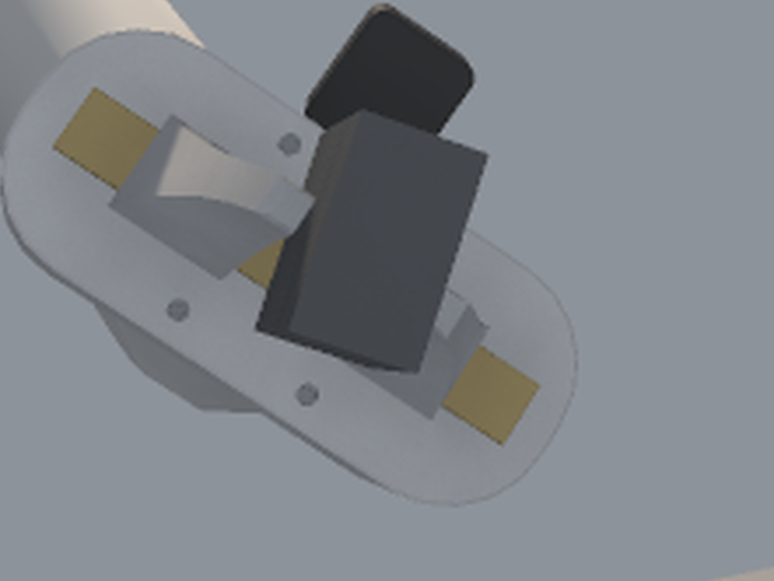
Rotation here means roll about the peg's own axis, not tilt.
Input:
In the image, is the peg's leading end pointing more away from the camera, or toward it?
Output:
Toward
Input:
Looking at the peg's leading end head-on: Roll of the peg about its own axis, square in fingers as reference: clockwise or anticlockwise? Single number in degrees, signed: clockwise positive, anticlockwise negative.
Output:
-15
